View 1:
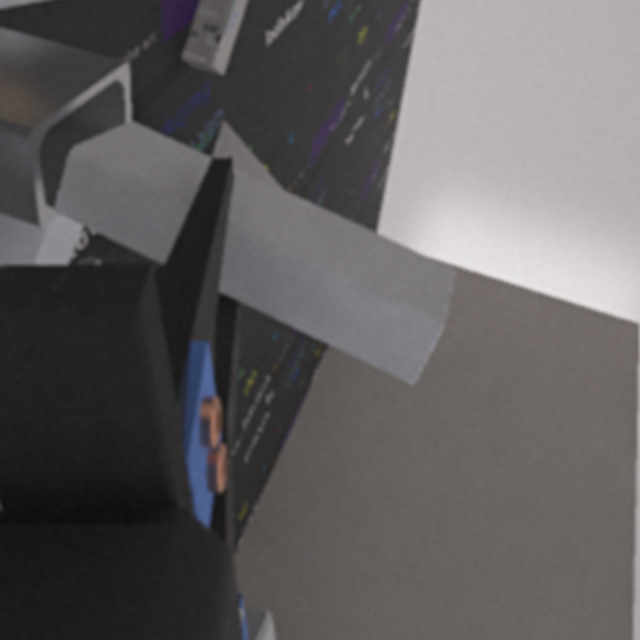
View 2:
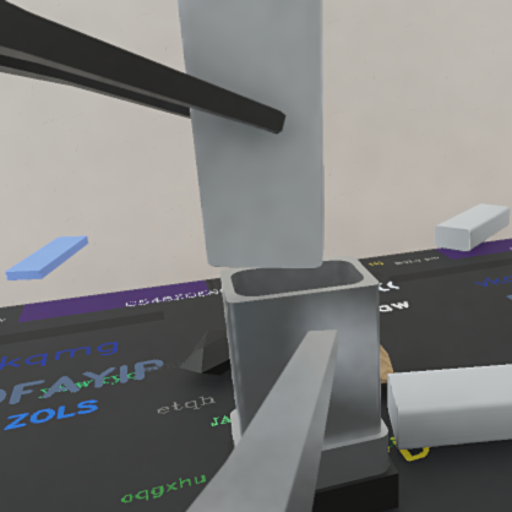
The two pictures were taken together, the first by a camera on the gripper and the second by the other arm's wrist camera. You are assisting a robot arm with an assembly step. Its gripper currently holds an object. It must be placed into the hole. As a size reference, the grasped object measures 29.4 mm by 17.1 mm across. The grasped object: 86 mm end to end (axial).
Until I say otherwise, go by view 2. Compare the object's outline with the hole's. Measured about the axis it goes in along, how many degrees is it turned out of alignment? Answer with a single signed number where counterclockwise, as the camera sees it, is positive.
-16 degrees
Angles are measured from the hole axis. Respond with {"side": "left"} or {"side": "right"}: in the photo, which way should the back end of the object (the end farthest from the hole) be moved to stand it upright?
{"side": "left"}
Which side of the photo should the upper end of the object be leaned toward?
The left.
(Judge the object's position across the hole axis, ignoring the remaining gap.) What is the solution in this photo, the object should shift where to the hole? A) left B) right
B
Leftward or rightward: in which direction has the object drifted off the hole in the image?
Leftward
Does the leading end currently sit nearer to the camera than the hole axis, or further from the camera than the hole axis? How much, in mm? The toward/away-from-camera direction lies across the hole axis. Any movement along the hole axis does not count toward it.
Nearer, 1 mm
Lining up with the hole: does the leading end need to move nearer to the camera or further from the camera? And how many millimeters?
Further, 1 mm
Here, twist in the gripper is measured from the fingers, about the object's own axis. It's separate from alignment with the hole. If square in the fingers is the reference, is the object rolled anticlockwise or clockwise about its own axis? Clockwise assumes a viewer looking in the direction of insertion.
Clockwise
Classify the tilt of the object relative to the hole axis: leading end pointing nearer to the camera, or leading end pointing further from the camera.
Further
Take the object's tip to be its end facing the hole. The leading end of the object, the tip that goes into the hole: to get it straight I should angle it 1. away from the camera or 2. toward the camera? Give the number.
2
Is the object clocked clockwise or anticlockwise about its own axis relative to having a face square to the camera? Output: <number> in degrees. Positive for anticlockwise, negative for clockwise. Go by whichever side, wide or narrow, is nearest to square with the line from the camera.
-8
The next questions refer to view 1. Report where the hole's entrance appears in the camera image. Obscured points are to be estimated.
(87, 142)
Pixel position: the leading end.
(95, 164)
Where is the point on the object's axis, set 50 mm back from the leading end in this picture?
(287, 254)
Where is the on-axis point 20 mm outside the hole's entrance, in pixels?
(159, 164)
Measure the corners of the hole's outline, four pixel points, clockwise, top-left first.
(36, 136), (124, 73), (127, 146), (46, 217)
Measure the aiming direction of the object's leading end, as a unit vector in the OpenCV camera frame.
[-0.90, -0.41, 0.13]
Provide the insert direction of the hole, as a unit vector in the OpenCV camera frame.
[-0.93, -0.28, 0.23]
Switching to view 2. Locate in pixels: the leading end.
(268, 253)
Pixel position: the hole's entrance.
(297, 276)
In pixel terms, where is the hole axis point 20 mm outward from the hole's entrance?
(292, 205)
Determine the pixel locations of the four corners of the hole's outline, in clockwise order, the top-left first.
(228, 271), (347, 258), (369, 282), (236, 298)
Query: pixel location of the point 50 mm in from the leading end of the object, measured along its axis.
(256, 56)
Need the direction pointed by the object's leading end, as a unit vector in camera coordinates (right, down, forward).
[-0.07, 0.87, 0.49]
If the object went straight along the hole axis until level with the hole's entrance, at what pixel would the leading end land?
(270, 279)
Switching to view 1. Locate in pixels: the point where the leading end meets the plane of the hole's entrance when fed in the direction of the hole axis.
(68, 155)
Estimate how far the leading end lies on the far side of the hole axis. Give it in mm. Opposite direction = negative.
-6
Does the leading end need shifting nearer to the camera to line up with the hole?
No
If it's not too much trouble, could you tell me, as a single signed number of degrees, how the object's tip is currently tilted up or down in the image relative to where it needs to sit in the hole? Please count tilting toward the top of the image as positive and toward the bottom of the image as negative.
+7°
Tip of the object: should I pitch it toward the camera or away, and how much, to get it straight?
Away, 6°
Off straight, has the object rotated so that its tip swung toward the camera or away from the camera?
Toward the camera
